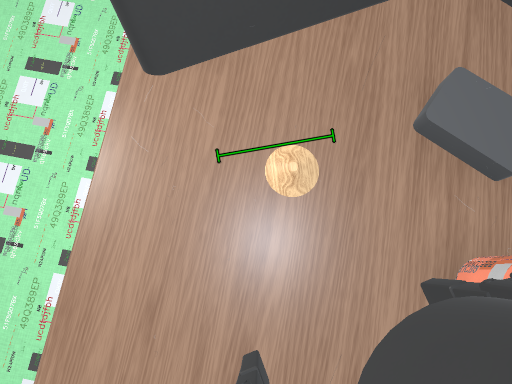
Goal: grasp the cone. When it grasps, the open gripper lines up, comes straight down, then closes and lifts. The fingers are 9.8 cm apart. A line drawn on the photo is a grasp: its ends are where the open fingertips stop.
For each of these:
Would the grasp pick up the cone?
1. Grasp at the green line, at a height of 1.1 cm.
No.
